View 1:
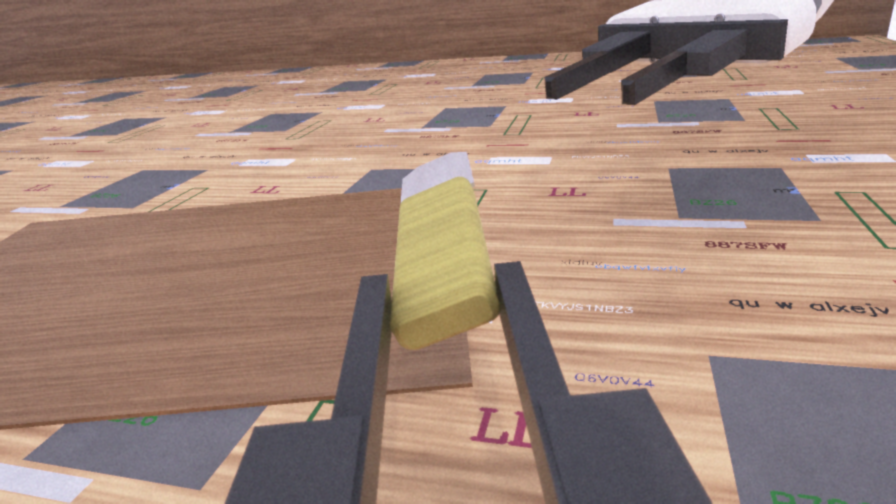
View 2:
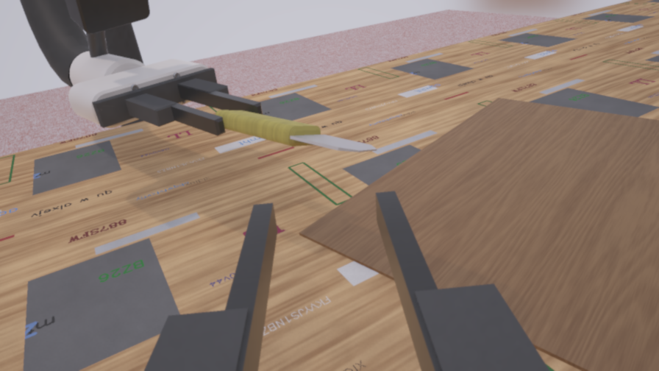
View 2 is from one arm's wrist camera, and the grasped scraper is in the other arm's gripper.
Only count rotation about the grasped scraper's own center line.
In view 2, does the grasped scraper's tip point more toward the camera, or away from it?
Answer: toward
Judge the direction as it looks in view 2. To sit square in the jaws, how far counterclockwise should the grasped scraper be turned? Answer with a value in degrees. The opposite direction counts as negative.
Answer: 18
